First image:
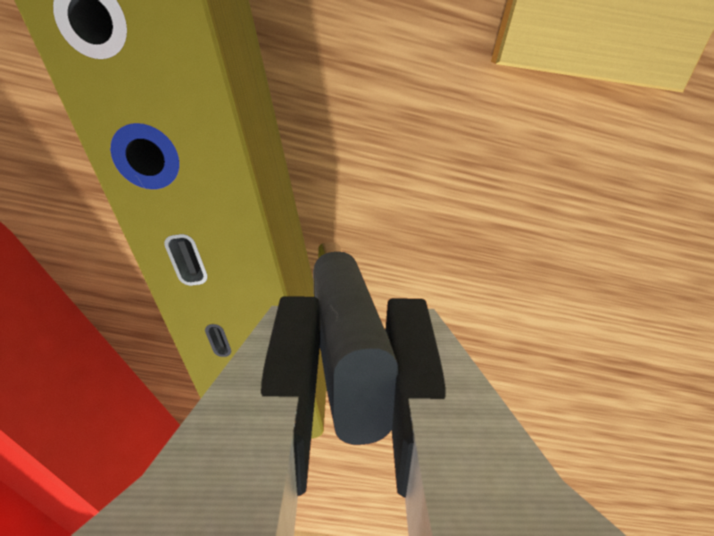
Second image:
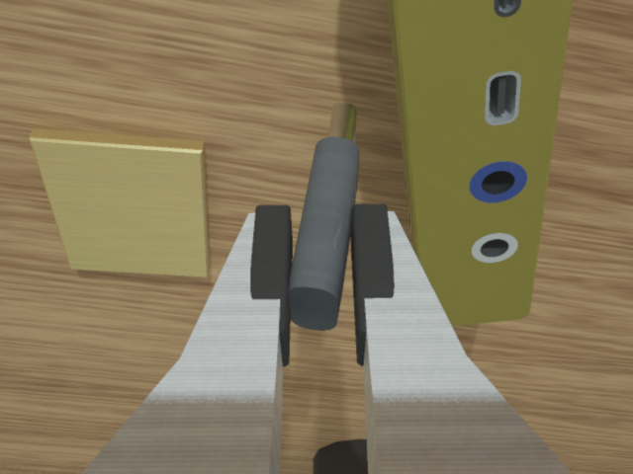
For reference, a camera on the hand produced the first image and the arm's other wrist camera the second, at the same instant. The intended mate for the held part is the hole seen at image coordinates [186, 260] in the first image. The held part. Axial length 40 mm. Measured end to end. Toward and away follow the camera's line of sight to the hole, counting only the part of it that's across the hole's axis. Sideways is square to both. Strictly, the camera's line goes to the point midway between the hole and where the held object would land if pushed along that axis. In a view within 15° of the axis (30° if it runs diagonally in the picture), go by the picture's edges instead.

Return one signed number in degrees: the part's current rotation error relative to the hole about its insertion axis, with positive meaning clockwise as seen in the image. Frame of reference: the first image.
10
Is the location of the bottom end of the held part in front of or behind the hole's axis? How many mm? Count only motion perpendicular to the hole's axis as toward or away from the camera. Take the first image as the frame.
13.0 mm in front
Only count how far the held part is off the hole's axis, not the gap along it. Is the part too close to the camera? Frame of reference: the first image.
Yes.
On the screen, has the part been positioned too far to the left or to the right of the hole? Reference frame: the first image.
It has been positioned too far to the right.
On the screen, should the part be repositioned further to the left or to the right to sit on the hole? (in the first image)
It should be repositioned further to the left.
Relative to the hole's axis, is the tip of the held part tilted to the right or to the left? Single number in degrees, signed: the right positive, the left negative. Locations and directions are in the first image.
-5
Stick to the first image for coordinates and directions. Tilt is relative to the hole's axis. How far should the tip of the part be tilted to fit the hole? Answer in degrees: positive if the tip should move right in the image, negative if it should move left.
+5°
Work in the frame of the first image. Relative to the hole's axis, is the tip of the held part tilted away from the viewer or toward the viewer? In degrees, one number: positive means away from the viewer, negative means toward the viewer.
+11
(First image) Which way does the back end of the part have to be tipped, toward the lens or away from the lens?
Away from the lens
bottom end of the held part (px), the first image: (329, 266)
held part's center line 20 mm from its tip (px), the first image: (342, 315)
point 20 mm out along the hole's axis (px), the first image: (148, 319)
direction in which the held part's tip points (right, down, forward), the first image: [-0.15, -0.40, 0.90]
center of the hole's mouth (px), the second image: (502, 99)
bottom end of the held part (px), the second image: (344, 122)
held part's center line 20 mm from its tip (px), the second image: (330, 205)
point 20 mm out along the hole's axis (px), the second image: (526, 169)
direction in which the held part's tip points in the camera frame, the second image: [0.15, -0.82, 0.55]
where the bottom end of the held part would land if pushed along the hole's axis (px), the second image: (343, 108)
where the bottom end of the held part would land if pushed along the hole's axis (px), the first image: (330, 255)
